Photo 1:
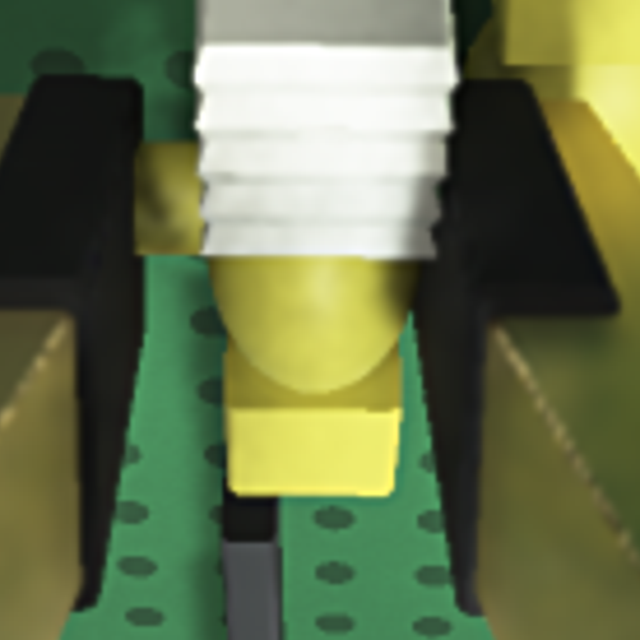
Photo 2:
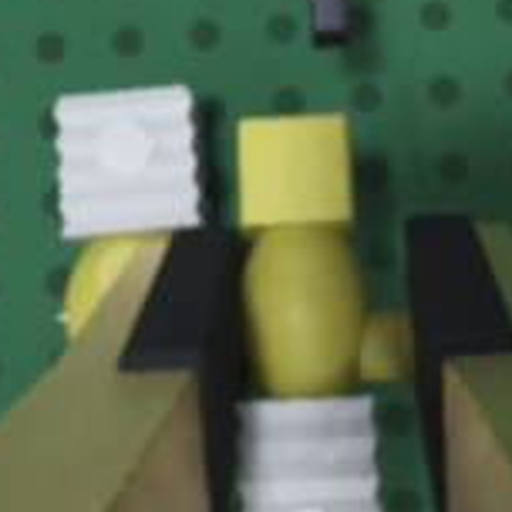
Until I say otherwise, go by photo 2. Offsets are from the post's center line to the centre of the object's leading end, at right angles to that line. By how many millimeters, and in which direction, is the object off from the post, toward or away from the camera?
1.5 mm away from the camera
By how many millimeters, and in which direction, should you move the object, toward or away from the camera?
1.5 mm toward the camera
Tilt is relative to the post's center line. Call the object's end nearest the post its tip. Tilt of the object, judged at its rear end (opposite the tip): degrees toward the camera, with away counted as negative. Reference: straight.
4°
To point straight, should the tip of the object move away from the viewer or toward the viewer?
toward
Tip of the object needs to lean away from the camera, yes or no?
No
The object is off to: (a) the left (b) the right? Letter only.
a
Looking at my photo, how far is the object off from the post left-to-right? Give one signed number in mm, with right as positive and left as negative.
-4.3 mm
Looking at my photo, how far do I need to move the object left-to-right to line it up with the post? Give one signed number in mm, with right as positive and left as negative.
+4.3 mm
